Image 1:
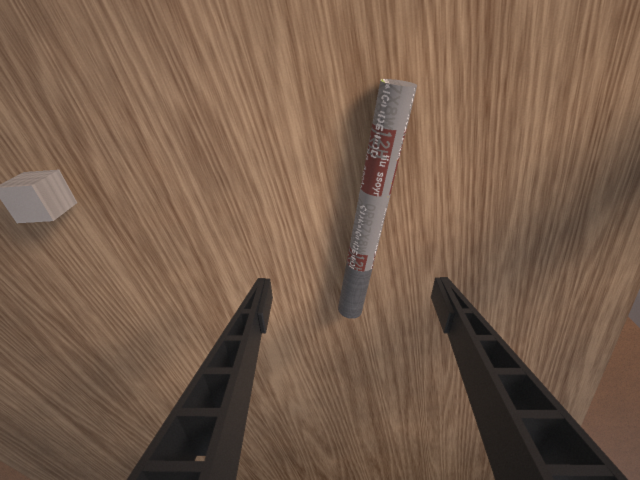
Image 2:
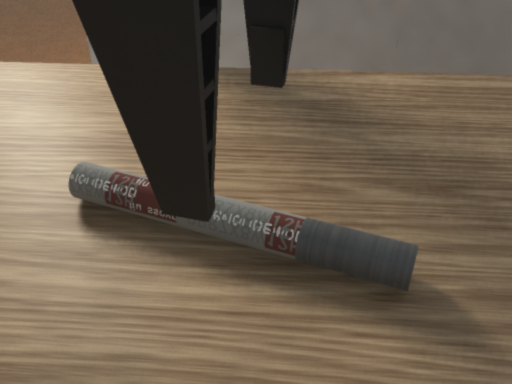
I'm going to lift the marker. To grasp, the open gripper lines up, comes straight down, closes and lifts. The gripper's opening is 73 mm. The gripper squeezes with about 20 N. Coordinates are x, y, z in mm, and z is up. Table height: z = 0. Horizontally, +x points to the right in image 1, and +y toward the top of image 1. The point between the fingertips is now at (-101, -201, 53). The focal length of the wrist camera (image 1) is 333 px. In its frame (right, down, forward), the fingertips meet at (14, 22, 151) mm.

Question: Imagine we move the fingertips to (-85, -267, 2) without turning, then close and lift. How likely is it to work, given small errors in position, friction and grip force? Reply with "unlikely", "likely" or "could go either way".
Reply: could go either way
